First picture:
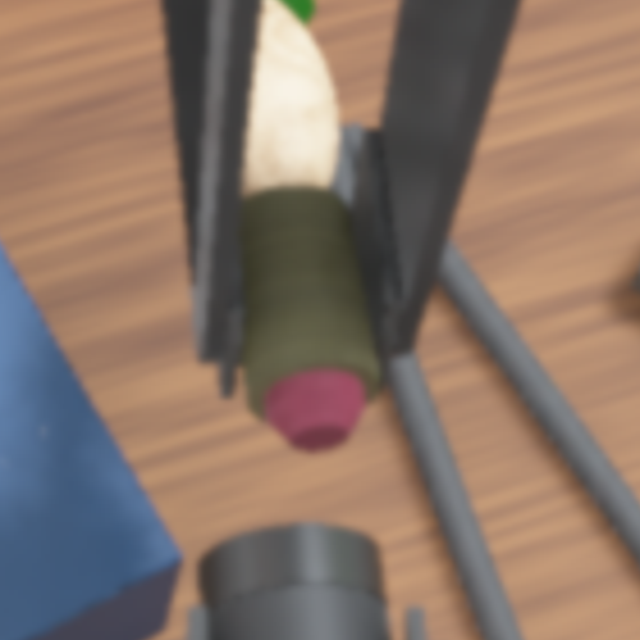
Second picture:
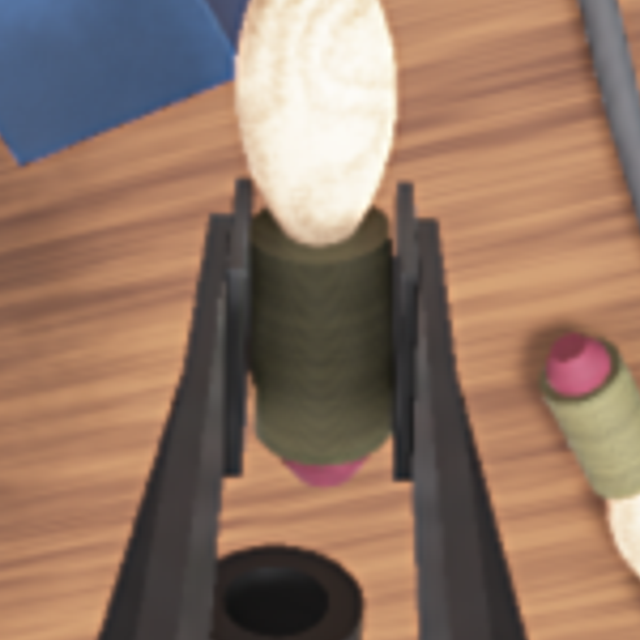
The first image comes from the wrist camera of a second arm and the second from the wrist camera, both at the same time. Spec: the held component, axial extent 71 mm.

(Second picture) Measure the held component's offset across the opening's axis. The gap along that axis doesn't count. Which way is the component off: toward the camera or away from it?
Away from the camera, 2.1 mm.
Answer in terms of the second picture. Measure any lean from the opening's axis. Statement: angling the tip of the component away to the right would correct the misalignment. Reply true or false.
false
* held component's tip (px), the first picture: (320, 438)
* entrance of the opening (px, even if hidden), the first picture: (289, 562)
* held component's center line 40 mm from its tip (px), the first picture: (271, 135)
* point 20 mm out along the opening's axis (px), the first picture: (271, 388)
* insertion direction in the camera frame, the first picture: [0.10, 0.83, -0.55]
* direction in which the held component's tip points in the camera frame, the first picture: [0.14, 0.82, -0.55]
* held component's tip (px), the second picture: (324, 469)
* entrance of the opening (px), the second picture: (275, 600)
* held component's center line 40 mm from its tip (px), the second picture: (316, 119)
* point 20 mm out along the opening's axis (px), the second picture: (278, 437)
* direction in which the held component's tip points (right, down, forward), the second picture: [0.02, 0.96, 0.29]
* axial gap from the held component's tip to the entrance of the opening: 14.9 mm
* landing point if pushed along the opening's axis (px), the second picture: (322, 588)
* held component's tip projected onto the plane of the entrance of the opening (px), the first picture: (334, 568)
